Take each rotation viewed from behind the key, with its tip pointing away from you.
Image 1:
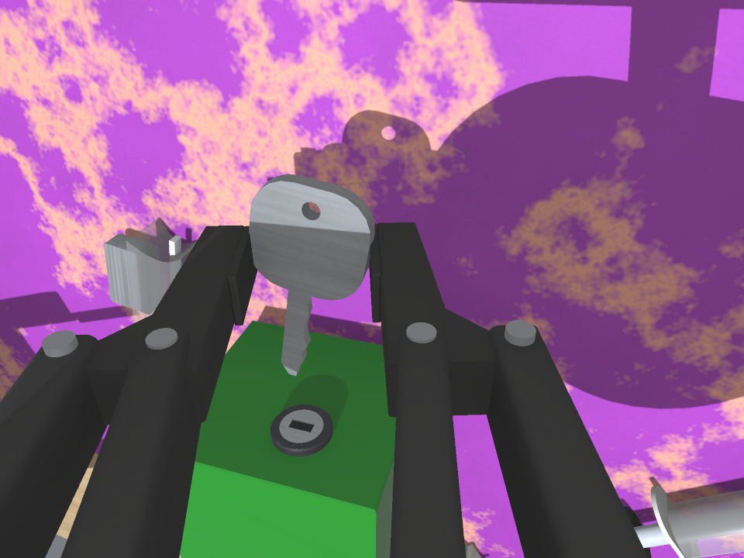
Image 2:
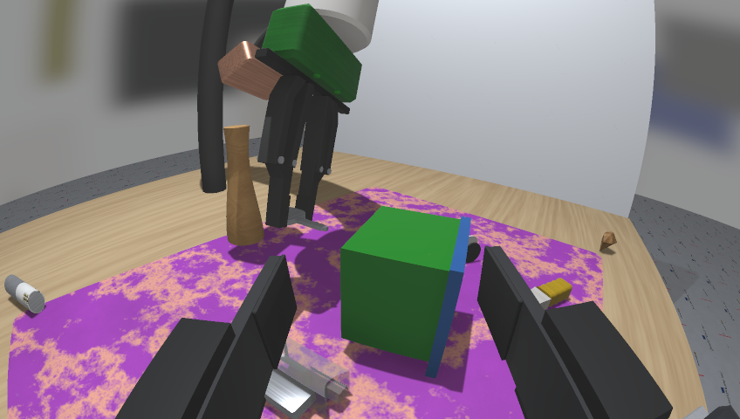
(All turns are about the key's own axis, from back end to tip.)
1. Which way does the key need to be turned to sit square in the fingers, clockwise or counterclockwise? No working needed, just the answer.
Counterclockwise

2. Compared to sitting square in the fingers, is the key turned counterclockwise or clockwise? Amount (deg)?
Clockwise, 16.5 degrees

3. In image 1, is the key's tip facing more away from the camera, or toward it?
Away
